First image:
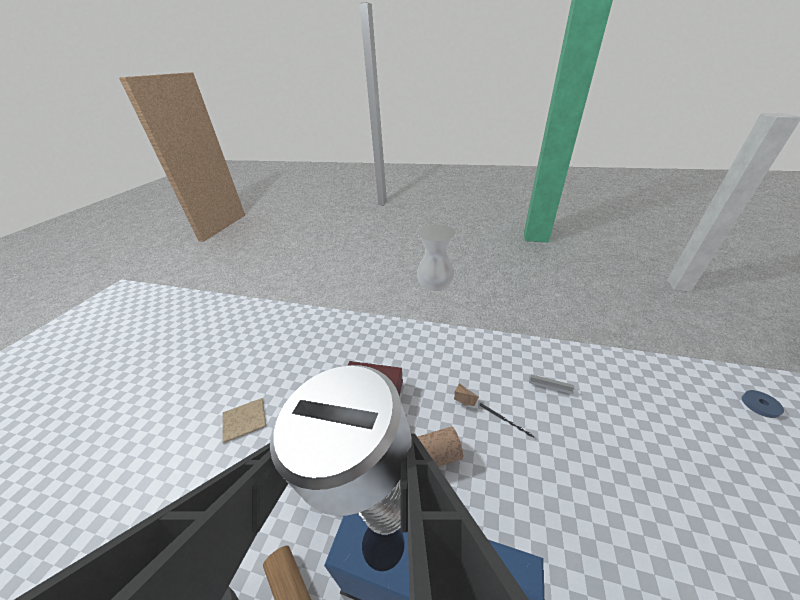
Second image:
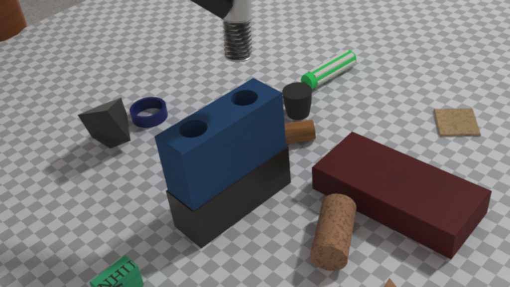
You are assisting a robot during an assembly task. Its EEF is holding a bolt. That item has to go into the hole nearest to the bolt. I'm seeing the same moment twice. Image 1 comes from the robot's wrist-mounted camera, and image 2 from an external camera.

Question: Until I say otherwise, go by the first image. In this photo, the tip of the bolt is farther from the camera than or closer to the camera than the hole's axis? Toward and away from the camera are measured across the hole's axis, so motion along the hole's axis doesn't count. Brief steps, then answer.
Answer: The first image: tip at (386, 506), hole at (383, 543)
The second image: tip at (238, 56), hole at (244, 97)
Let g be the gap along the axis, d the offset away from the first image's camera, and s the offset to the right in the first image
s ≈ 5.1 mm
In the first image it looks 10.9 mm out along the axis: 0.27 g + 0.96 d - 0.05 s = 10.9
In the second image it looks 28.8 mm out along the axis: 0.82 g - 0.17 d - 0.54 s = 28.8
Solving: g = 38.6 mm, d = 0.8 mm
So: Farther
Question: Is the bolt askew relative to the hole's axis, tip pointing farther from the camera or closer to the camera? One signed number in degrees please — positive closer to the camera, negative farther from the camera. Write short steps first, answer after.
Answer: If it were straight, the bolt would be seen about 20° from end-on
It's seen about 23° from end-on
Its back end leans 23 - 20 = 3° farther from the camera, so its tip points closer to the camera
So: 3
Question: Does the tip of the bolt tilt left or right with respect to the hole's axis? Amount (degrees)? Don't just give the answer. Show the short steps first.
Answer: Tip at (386, 506)
50 mm back along its center line: (351, 445)
If it were straight, that would be at (374, 444)
The difference has a component of 23.0 px left
At about 3.27 px/mm, that's 23.0 / 3.27 = 7.0 mm
Its back end leans asin(7.0 / 50) = 8° that way, so its tip points right
So: Right, 8 degrees
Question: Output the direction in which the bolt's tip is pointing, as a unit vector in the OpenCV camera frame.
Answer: [0.20, 0.78, 0.60]
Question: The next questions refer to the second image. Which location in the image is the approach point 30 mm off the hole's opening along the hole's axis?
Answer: (240, 63)
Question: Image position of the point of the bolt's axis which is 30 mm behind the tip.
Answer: (237, 15)
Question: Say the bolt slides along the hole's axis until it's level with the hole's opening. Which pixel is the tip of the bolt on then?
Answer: (243, 101)
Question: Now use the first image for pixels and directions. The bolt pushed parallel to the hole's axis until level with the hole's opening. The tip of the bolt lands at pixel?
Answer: (392, 537)
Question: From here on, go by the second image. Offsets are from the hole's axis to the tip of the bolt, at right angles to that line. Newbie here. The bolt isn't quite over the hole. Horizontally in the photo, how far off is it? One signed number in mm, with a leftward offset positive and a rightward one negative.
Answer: +0.7 mm
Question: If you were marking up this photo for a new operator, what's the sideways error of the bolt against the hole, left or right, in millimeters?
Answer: Left, 0.7 mm
